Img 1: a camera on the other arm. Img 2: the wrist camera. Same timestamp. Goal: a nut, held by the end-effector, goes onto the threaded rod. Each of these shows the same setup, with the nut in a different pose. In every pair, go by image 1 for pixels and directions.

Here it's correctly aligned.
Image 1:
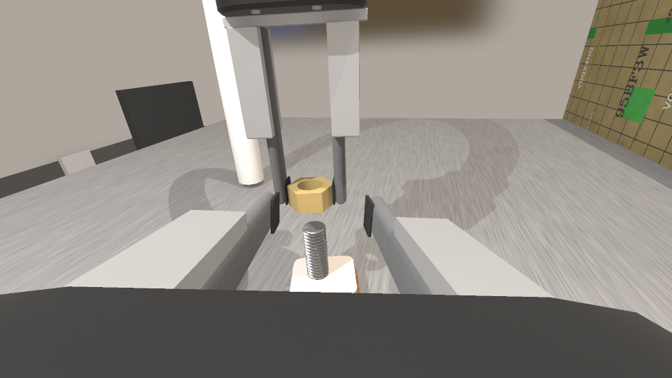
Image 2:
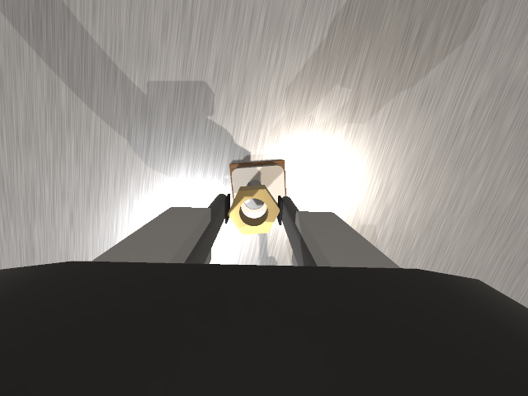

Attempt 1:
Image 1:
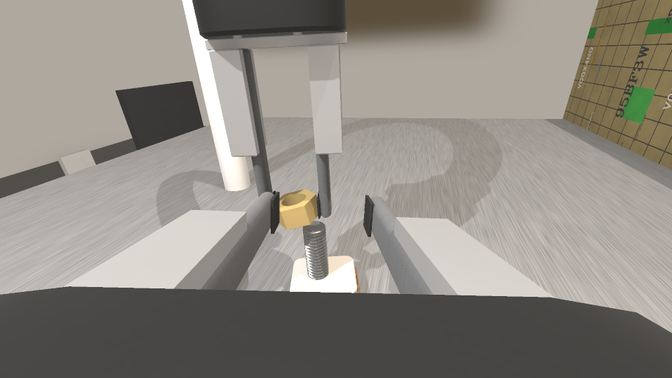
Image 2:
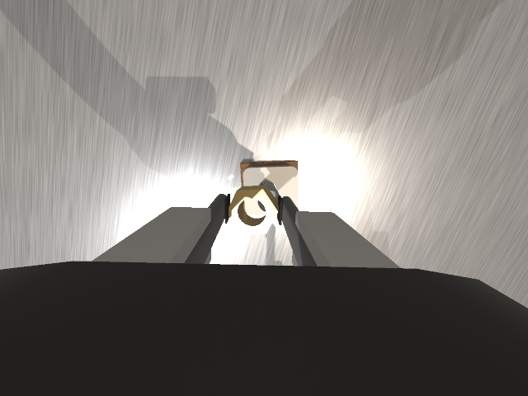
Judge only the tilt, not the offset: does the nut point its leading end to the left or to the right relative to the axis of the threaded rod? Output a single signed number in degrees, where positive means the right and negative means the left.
+10

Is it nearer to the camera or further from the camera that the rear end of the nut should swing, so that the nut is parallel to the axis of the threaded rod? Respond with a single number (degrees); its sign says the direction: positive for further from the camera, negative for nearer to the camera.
-2

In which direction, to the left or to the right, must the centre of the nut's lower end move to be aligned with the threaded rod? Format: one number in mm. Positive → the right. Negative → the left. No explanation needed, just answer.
+11.1
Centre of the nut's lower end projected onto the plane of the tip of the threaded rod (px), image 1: (300,227)

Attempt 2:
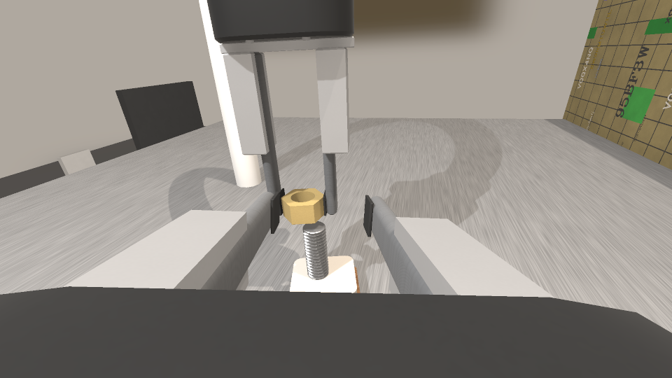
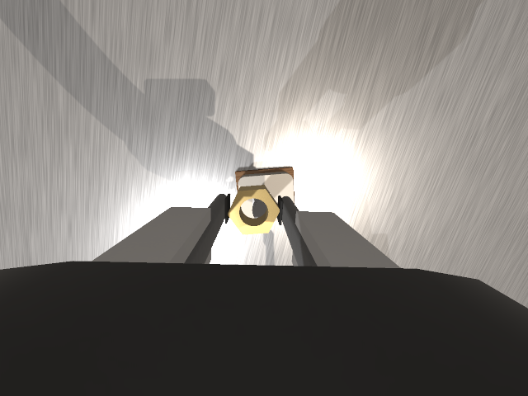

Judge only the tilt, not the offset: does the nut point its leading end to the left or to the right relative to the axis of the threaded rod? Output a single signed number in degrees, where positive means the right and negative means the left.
0

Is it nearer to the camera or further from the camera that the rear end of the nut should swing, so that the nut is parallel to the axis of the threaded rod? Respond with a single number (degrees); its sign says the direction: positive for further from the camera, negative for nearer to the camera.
0

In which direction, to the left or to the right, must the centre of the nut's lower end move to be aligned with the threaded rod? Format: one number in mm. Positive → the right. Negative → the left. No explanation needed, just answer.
+6.7
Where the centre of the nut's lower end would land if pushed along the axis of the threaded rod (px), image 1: (305,222)

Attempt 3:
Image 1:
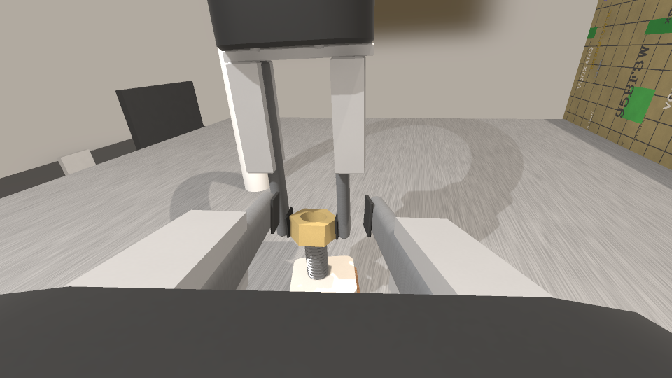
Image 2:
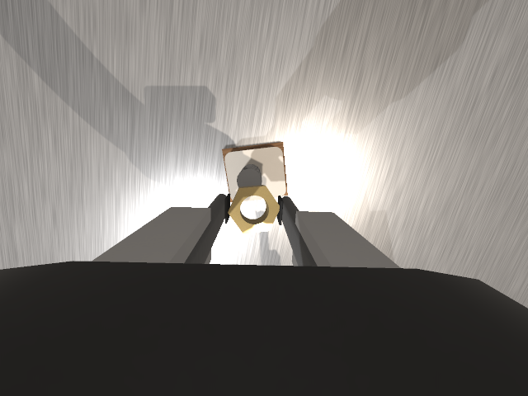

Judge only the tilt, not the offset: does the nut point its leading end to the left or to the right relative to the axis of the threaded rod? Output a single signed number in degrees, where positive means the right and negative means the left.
-6

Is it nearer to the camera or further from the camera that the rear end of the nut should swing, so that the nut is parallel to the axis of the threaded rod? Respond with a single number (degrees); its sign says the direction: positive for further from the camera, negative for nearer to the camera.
-6

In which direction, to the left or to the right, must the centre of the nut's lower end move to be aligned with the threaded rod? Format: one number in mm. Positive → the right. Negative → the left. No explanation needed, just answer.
+1.2
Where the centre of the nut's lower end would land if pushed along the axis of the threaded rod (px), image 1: (313,239)

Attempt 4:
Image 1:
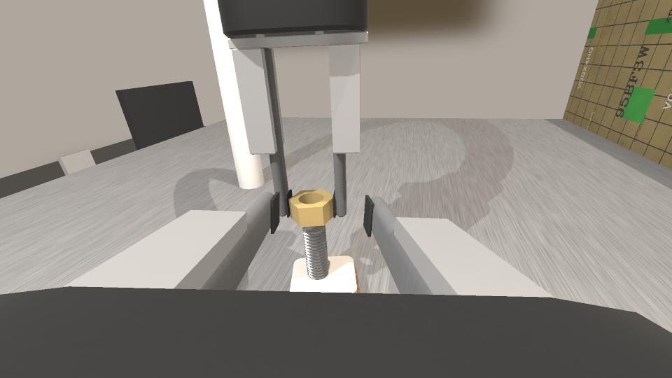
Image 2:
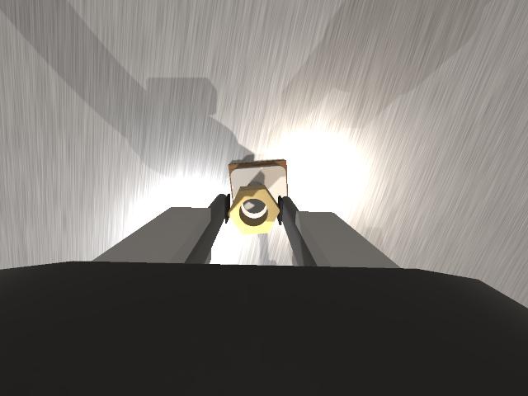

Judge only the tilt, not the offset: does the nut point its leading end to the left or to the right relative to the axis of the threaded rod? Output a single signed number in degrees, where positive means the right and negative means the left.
+1

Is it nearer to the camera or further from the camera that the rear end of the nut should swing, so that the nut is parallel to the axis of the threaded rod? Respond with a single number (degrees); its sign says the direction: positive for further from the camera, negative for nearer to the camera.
0

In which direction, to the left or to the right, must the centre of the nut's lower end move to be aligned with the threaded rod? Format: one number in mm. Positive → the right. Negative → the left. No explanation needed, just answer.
0.0
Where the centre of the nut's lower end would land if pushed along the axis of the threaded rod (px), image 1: (314,226)
